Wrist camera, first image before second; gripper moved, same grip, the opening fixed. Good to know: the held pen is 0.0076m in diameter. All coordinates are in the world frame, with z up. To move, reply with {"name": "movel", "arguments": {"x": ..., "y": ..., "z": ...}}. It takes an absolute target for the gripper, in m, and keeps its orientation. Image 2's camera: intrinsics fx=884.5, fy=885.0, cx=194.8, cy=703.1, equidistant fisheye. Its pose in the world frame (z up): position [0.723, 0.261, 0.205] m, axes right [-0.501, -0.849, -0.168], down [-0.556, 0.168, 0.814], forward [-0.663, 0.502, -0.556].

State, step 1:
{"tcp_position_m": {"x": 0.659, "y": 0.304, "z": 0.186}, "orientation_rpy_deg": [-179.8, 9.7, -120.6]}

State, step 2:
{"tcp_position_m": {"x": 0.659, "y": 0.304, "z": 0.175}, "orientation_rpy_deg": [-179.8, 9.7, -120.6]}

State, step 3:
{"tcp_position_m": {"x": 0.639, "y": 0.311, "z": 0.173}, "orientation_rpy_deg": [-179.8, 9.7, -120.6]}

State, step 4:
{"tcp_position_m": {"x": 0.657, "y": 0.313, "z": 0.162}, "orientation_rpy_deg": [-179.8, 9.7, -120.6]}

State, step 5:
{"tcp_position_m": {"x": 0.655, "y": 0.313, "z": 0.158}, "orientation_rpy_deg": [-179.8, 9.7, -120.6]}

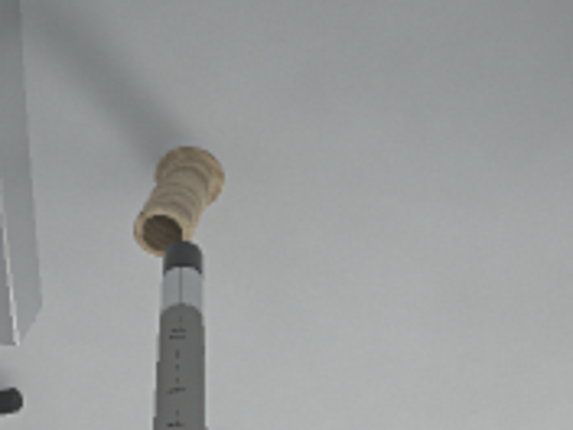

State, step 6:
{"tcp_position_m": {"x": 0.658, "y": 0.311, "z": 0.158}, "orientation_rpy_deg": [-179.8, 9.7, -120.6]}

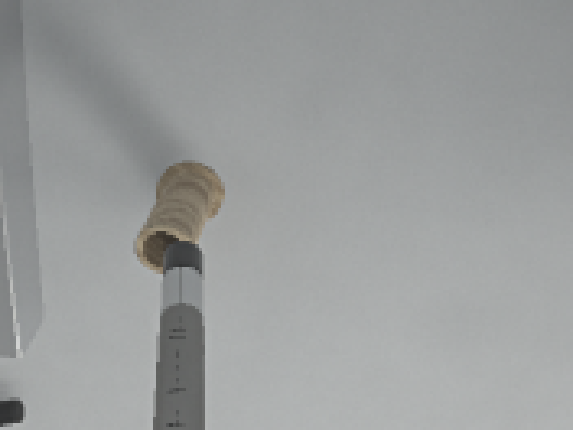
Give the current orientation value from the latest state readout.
[-179.8, 9.7, -120.6]
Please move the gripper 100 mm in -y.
{"name": "movel", "arguments": {"x": 0.658, "y": 0.211, "z": 0.158}}
